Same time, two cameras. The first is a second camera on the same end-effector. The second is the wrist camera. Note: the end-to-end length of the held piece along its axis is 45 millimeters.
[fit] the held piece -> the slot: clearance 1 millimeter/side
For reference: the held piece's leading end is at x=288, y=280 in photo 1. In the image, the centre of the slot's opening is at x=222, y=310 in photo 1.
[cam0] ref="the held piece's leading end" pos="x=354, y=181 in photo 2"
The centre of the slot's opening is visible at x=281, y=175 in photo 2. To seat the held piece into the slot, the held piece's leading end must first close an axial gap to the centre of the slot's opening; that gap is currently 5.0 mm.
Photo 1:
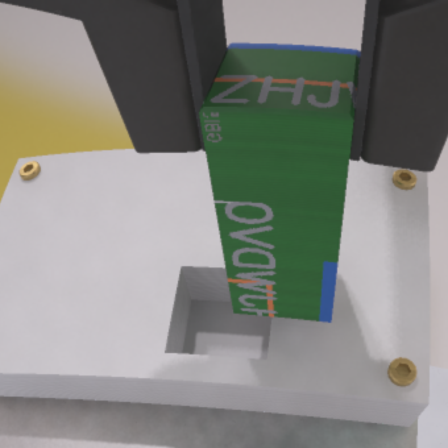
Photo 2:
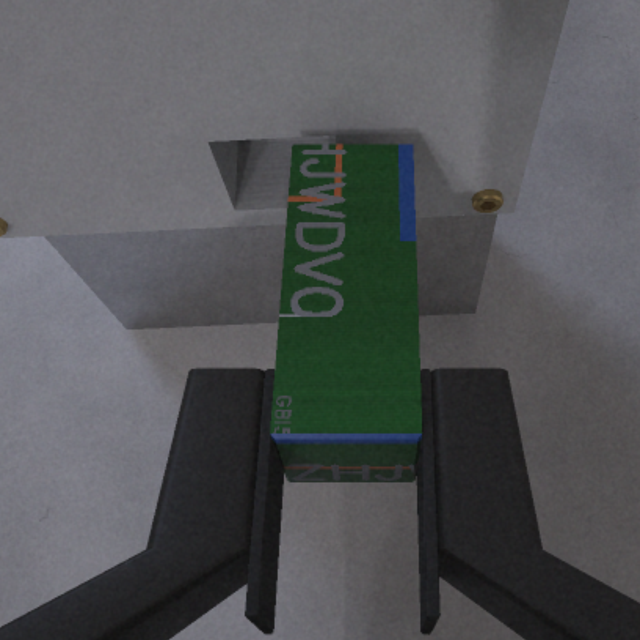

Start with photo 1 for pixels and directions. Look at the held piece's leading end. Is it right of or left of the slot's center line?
right
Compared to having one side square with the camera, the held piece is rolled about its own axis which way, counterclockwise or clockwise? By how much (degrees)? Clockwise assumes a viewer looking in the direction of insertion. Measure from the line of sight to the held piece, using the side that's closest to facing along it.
clockwise, 8 degrees
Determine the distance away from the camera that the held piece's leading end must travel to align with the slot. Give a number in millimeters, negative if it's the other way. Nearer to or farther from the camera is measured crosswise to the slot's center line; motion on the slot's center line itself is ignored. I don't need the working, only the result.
-2.3
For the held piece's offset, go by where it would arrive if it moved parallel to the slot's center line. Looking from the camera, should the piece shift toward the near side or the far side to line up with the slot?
Near side
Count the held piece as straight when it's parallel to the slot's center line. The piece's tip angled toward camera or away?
toward
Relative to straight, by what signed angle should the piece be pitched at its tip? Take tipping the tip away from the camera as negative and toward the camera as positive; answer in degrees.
-6°
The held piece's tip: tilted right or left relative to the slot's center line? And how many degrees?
right, 1 degree
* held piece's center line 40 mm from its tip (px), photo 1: x=285, y=105
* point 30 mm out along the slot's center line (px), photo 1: x=202, y=216
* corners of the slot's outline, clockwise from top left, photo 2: x=207, y=141, x=335, y=135, x=344, y=205, x=234, y=210
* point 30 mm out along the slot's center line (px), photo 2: x=277, y=345
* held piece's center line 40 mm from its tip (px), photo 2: x=349, y=423
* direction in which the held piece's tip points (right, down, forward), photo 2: [0.00, -0.87, 0.49]
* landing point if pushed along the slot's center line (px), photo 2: x=353, y=154
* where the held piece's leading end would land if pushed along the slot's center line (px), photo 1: x=288, y=293
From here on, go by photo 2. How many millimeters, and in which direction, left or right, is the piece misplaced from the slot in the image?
11.7 mm, right
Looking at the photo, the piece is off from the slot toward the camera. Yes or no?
Yes
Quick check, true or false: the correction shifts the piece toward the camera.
False
